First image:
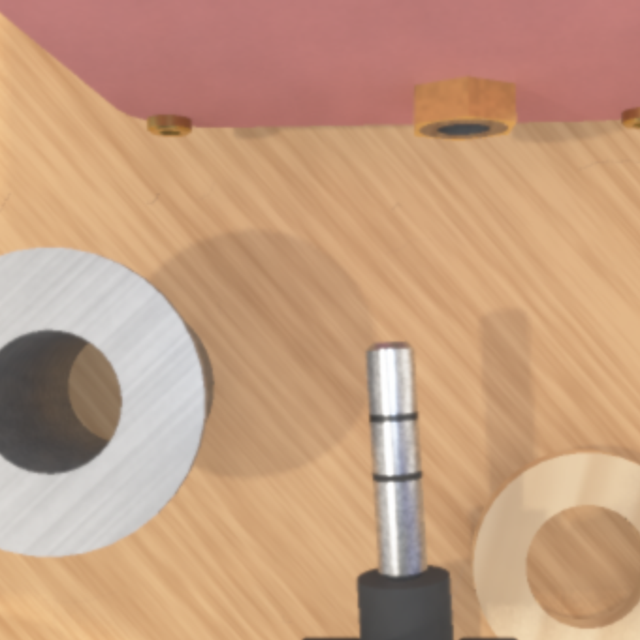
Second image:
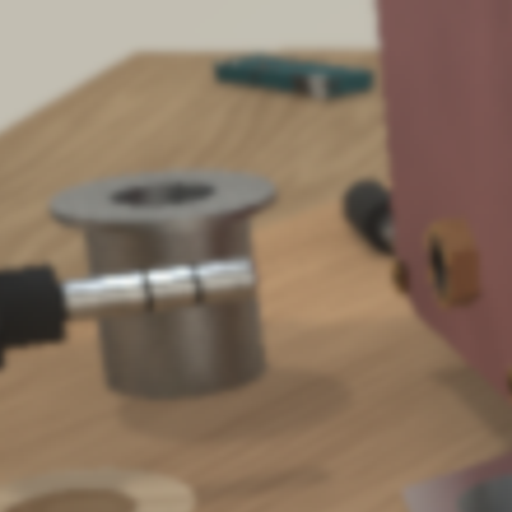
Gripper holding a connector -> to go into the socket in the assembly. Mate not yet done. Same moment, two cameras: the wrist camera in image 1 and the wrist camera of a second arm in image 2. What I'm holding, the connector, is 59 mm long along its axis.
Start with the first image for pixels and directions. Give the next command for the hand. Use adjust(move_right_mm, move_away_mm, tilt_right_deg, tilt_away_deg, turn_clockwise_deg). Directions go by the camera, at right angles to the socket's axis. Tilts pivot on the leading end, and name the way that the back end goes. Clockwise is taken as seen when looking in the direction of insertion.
adjust(9.9, -0.5, -2, 0, 0)
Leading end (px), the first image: (389, 341)
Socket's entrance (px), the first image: (463, 129)
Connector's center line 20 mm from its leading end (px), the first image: (398, 498)
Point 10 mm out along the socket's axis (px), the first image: (464, 208)
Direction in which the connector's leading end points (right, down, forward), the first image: [-0.06, -1.00, 0.00]
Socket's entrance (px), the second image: (438, 265)
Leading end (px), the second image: (255, 277)
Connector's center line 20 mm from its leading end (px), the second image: (125, 294)
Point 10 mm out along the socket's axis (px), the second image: (376, 273)
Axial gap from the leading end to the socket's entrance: 26.8 mm
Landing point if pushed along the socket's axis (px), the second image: (421, 256)
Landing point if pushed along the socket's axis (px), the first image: (385, 132)

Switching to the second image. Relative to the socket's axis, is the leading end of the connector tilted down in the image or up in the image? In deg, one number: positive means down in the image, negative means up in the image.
-1
